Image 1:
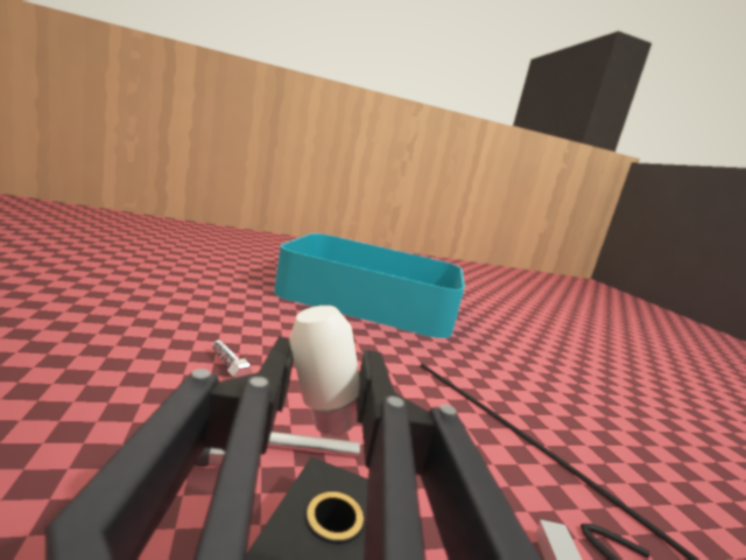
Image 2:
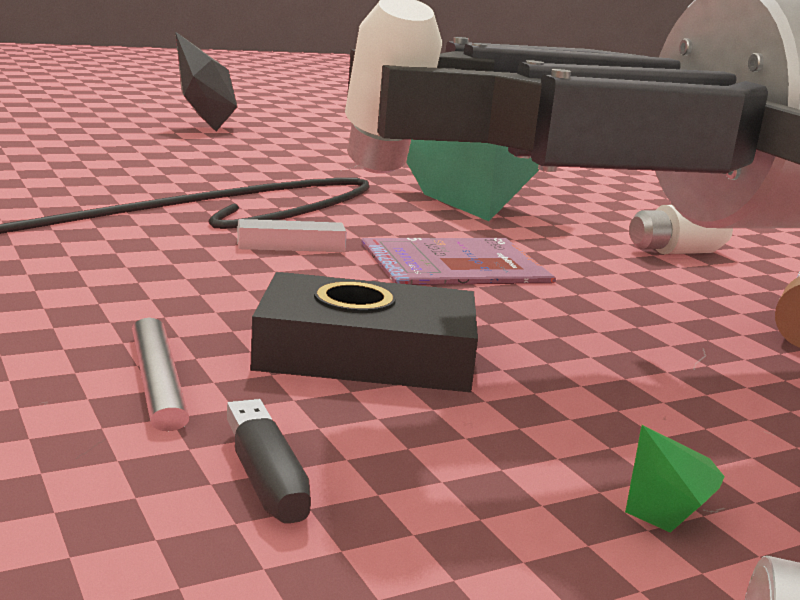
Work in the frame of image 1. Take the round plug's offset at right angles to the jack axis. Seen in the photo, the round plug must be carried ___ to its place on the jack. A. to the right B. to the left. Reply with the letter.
A
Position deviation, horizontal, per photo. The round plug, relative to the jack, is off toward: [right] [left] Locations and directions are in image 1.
Left
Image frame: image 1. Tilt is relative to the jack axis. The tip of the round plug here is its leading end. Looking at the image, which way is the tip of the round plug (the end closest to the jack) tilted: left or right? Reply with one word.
right
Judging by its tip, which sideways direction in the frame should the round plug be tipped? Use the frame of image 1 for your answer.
Left
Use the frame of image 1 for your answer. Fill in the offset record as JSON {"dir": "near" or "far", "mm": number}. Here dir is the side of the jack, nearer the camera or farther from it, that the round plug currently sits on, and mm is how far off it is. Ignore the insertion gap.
{"dir": "near", "mm": 1.8}
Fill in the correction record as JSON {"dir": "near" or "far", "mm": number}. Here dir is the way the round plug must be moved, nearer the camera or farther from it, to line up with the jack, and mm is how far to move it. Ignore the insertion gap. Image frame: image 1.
{"dir": "far", "mm": 1.8}
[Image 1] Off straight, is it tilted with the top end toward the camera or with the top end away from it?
Top toward
